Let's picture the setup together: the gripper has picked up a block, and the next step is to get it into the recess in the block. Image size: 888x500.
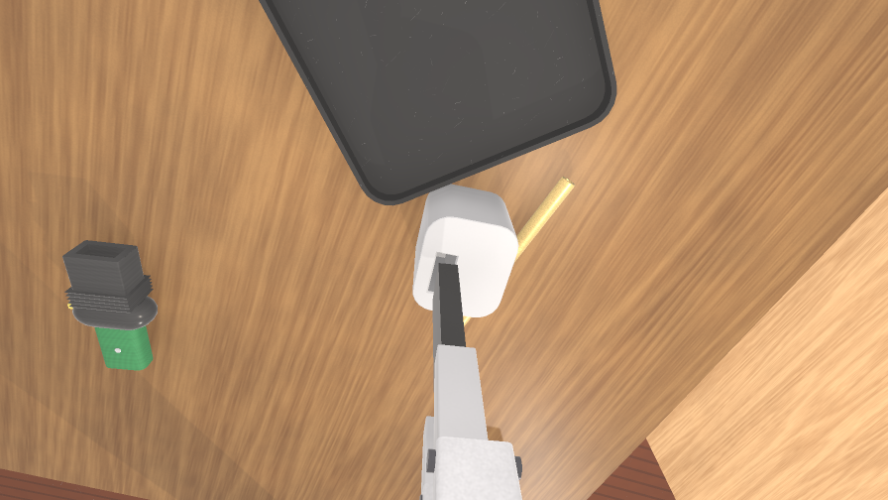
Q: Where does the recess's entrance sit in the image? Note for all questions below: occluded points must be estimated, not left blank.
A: [442, 274]

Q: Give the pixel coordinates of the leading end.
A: [444, 282]

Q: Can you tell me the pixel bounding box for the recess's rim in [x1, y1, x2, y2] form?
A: [427, 253, 456, 294]

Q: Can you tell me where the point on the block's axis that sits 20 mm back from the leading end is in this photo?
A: [446, 309]

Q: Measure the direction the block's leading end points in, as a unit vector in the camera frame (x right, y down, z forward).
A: [-0.03, -0.54, 0.84]

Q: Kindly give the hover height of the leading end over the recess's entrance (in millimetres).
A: 9.5

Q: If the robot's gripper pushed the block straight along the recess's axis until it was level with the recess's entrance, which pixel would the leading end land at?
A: [444, 271]

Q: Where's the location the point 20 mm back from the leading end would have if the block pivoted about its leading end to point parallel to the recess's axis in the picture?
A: [445, 307]

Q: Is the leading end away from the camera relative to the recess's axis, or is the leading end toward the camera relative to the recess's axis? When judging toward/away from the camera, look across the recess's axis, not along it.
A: toward

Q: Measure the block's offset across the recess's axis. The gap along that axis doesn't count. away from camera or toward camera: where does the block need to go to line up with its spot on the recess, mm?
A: away from camera, 1.9 mm

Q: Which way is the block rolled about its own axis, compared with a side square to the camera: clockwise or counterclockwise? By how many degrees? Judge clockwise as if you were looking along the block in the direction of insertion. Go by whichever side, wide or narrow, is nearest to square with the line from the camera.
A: 10° clockwise

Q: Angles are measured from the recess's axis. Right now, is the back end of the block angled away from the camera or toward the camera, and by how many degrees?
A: Away from the camera, 3 degrees

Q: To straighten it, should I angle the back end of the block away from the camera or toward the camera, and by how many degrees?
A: Toward the camera, 3 degrees

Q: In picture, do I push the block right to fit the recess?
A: No

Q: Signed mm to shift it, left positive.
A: 1.2 mm

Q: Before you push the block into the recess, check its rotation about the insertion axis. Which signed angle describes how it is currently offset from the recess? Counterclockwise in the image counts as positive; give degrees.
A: +5°

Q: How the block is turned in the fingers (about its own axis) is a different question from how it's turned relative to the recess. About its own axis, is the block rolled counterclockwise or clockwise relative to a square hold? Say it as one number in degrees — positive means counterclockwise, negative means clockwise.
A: 0
